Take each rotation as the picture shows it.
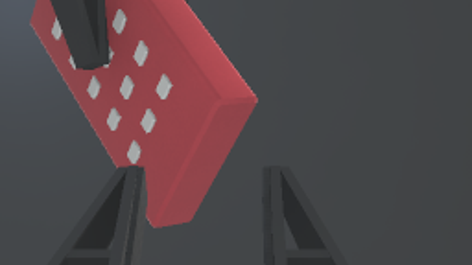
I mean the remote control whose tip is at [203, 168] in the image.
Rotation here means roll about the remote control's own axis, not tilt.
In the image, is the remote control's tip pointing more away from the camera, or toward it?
Toward
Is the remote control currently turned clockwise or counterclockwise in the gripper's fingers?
Counterclockwise
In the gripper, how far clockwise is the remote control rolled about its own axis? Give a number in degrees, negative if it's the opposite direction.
-5
